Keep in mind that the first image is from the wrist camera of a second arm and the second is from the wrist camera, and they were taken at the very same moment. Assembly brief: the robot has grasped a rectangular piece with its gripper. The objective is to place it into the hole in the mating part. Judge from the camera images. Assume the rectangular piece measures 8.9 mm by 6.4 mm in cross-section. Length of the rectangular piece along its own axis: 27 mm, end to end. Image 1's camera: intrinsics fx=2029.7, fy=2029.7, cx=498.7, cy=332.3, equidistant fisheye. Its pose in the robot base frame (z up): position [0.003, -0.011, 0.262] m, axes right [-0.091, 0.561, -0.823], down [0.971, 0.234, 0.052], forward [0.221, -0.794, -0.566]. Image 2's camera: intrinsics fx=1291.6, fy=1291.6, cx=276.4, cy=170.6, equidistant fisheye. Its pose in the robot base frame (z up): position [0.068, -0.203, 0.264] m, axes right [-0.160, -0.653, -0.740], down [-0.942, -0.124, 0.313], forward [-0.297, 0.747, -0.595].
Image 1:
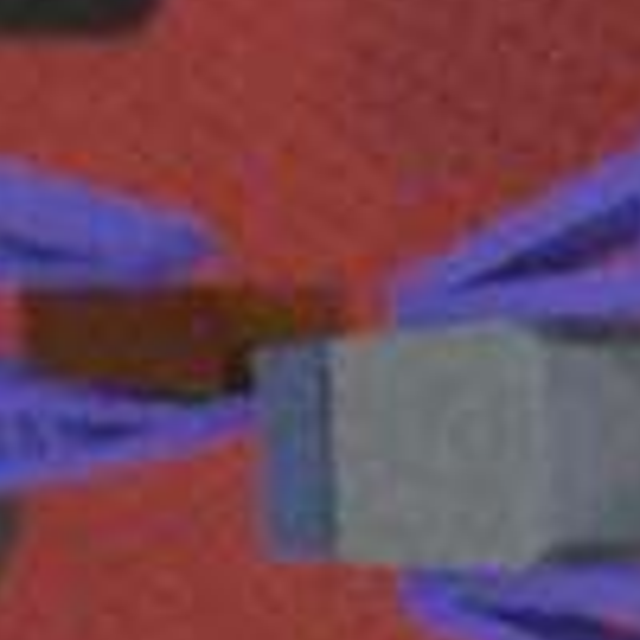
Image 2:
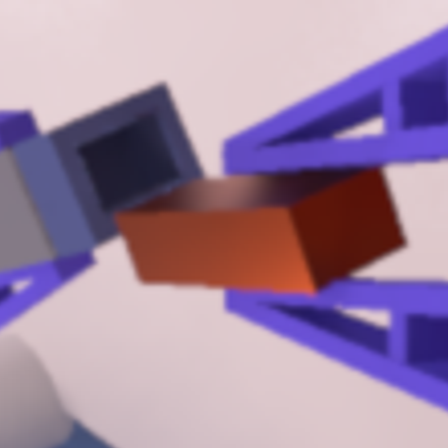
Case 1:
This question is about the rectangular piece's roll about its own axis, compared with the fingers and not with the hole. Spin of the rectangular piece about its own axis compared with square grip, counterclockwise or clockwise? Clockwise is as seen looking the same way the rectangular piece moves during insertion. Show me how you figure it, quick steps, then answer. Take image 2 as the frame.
Across its tip, its midline runs from [156, 196] to [180, 264]
Square in the fingers, that would run from [167, 193] to [169, 267]
So it's rolled about 20° counterclockwise
Answer: Counterclockwise
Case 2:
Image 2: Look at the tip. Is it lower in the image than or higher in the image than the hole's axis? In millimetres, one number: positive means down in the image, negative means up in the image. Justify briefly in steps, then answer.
Tip at [168, 230], hole at [132, 161]
Gap along the axis ≈ 4.7 mm
Pushed straight in, it lands at [141, 237]
Its miss has a component of 74.7 px down in the image
Scale that way ≈ 10.98 px/mm
Offset = 74.7 / 10.98 = 6.8 mm
Answer: 6.8
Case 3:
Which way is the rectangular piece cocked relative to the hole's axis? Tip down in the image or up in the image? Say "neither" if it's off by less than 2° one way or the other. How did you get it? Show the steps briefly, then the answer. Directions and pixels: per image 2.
Tip at [168, 230]
20 mm back along its center line: [294, 228]
If it were straight, that would be at [306, 196]
The difference has a component of 26.8 px down in the image
At about 13.33 px/mm, that's 26.8 / 13.33 = 2.0 mm
Its rear end leans asin(2.0 / 20) = 6° that way, so its tip points up in the image
Answer: Up
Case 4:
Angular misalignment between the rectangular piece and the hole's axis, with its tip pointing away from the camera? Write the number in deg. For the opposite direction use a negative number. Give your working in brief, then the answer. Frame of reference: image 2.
Tip at [168, 230]
20 mm back along its center line: [294, 228]
If it were straight, that would be at [306, 196]
The difference has a component of 19.1 px toward the camera
At about 10.5 px/mm, that's 19.1 / 10.5 = 1.8 mm
Its rear end leans asin(1.8 / 20) = 5° that way, so its tip points away from the camera
Answer: 5
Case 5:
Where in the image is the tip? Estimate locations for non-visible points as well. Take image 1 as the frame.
[289, 340]
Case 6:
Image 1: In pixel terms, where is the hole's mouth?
[364, 450]
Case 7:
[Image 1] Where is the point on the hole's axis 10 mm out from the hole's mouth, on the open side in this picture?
[284, 452]
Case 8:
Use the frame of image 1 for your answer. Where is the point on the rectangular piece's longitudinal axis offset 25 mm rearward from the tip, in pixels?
[91, 331]
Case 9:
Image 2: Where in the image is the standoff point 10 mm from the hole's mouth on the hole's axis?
[190, 141]
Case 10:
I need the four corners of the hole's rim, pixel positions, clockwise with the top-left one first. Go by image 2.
[78, 146], [156, 111], [184, 177], [108, 214]
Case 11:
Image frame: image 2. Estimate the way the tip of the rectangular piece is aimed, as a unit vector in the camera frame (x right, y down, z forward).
[-0.54, 0.05, 0.84]
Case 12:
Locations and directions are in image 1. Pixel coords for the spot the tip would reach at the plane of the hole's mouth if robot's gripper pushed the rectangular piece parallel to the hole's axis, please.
[326, 336]
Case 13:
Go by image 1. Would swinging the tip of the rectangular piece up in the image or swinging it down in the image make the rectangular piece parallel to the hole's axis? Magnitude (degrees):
Up, 5°
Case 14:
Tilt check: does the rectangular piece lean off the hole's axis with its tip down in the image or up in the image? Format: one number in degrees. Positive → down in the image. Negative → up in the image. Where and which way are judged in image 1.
5
